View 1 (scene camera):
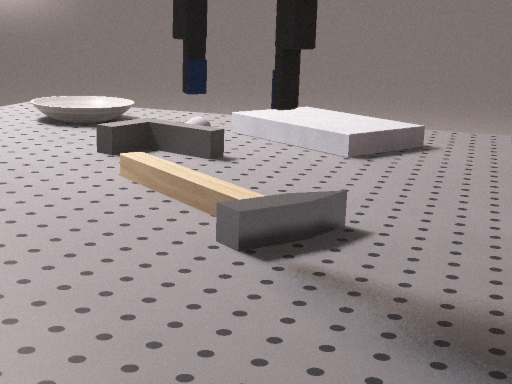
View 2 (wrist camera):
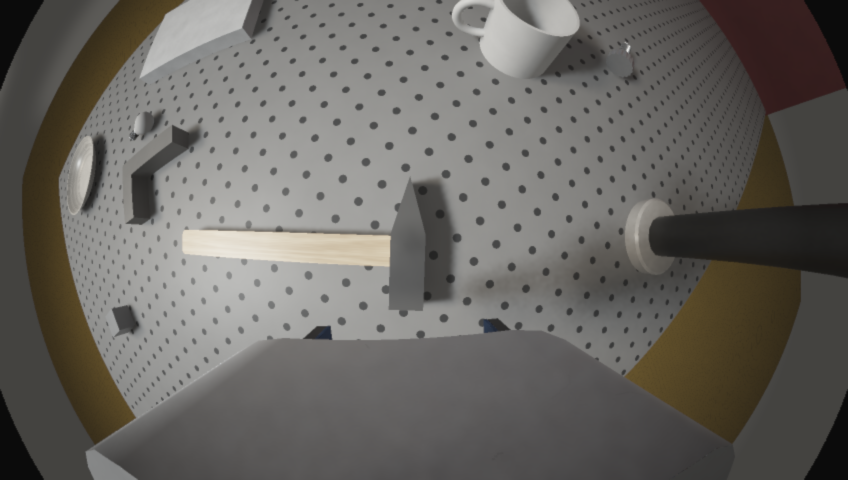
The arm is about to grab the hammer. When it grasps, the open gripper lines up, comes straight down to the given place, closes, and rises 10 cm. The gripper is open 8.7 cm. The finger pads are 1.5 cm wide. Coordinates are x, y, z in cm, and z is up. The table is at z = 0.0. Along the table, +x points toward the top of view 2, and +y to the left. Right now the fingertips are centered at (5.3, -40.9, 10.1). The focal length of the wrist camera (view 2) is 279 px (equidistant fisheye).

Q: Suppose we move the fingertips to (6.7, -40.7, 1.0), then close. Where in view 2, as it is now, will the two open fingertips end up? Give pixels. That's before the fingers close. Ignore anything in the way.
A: (358, 288) and (456, 283)

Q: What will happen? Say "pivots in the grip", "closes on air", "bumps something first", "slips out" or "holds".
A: holds

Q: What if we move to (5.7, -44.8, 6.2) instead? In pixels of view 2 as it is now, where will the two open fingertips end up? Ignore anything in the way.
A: (402, 316) and (522, 306)

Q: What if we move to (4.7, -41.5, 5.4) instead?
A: (358, 324) and (475, 318)

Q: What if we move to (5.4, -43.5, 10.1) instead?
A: (377, 338) and (525, 326)

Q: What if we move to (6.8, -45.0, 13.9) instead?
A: (400, 337) and (584, 316)

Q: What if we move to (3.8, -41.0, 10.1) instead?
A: (337, 361) and (484, 355)

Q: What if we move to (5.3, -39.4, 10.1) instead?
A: (308, 336) and (457, 332)

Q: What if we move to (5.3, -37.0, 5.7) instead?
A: (300, 315) and (414, 313)

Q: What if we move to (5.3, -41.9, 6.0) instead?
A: (361, 319) and (483, 313)
